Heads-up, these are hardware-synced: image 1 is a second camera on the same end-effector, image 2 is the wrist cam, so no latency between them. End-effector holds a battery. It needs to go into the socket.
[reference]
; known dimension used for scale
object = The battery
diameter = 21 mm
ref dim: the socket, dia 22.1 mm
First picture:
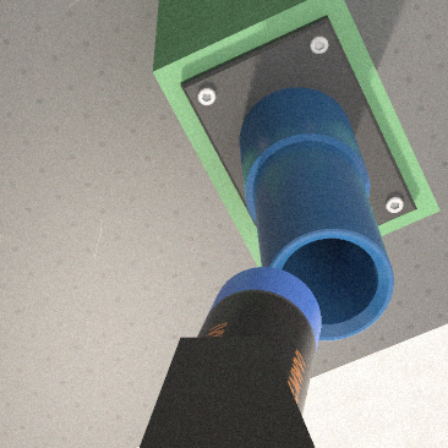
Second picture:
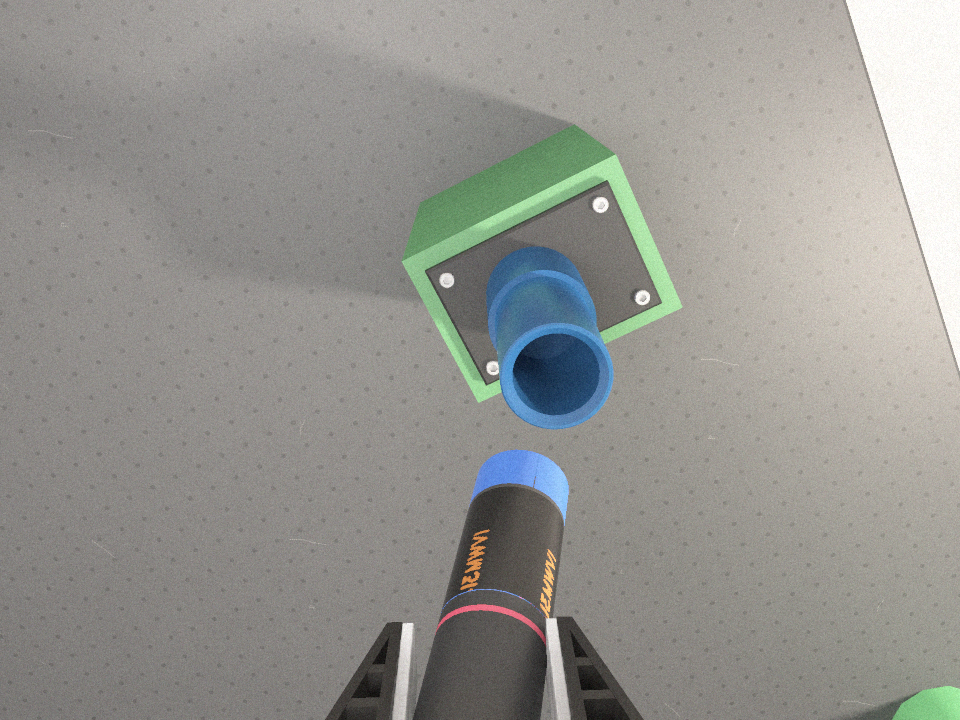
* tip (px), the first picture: [266, 318]
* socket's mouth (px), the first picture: [329, 287]
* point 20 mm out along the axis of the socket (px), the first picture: [342, 340]
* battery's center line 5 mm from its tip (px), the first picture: [263, 328]
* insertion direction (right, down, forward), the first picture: [-0.04, -0.36, 0.93]
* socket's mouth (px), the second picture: [556, 377]
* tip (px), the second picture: [522, 485]
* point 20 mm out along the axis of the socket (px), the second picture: [565, 409]
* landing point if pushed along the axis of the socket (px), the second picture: [516, 436]
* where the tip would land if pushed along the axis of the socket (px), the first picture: [258, 247]
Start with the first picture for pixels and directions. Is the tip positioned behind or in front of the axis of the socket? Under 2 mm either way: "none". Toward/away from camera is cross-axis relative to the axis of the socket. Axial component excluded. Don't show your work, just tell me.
in front
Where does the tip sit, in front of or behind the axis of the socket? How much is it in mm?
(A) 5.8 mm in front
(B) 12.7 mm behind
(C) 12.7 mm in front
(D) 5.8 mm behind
C
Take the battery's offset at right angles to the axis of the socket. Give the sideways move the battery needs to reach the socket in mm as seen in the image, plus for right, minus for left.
+13.8 mm
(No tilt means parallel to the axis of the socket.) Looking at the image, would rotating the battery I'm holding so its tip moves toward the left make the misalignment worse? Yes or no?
No
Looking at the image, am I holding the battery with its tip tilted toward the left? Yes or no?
No
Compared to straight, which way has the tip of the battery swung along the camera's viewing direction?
Away from the camera
